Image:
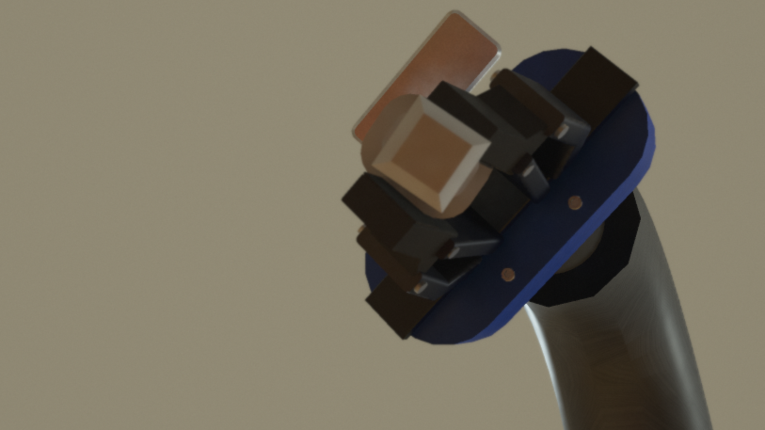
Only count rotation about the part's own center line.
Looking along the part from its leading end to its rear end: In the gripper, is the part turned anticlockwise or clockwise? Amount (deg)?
6 degrees anticlockwise
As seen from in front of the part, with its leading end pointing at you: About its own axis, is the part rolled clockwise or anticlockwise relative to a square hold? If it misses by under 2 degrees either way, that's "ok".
anticlockwise
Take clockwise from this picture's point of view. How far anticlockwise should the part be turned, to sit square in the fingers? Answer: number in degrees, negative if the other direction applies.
-6
